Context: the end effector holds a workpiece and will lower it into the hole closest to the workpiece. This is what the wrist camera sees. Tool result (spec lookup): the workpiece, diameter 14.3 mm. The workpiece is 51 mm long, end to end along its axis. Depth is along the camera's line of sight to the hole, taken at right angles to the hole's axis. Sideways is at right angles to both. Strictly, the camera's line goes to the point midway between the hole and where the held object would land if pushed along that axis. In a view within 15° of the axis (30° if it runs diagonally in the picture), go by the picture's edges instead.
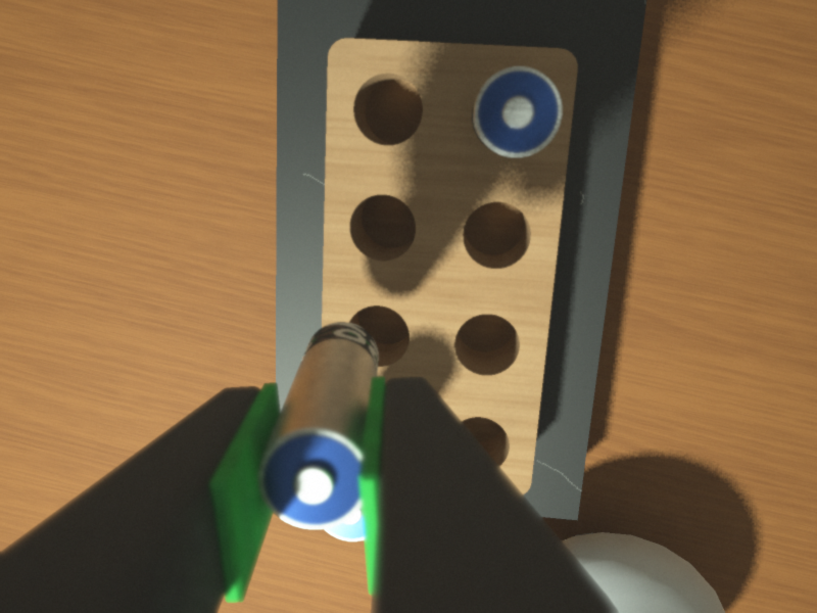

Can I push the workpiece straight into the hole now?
No. Tilt the workpiece's tail end 5.5 degrees left and 2.9 degrees farther from the camera, pivoting on its leading end. Shift the workpiece 4.8 mm right. Then slide it straight in.
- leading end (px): (342, 355)
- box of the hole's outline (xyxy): [346, 305, 409, 366]
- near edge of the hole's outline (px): (391, 309)
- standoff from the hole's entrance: 21.9 mm
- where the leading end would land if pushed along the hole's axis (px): (359, 325)
